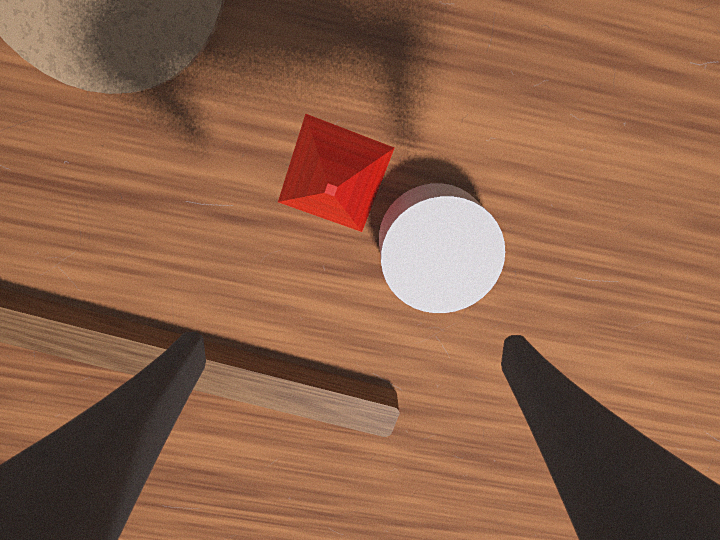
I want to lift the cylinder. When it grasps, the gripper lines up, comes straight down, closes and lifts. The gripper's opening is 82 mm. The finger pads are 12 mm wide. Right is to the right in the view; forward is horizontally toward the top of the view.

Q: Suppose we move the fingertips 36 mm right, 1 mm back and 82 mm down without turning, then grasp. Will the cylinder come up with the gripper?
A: Yes.

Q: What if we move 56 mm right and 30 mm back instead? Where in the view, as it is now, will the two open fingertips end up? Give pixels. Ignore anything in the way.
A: [404, 437] and [680, 440]

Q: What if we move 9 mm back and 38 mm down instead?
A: [239, 317] and [470, 319]
